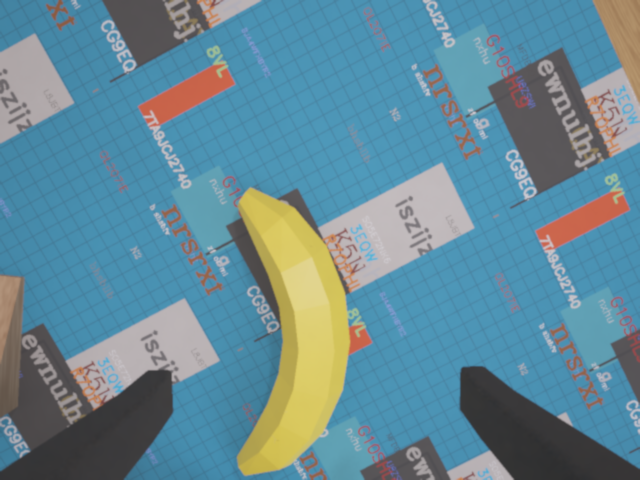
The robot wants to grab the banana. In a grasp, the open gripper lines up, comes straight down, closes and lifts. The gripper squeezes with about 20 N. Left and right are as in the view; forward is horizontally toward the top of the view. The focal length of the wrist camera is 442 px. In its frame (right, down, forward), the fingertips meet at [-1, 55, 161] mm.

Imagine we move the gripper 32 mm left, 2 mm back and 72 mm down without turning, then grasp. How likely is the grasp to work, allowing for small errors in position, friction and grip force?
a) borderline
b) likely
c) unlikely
b
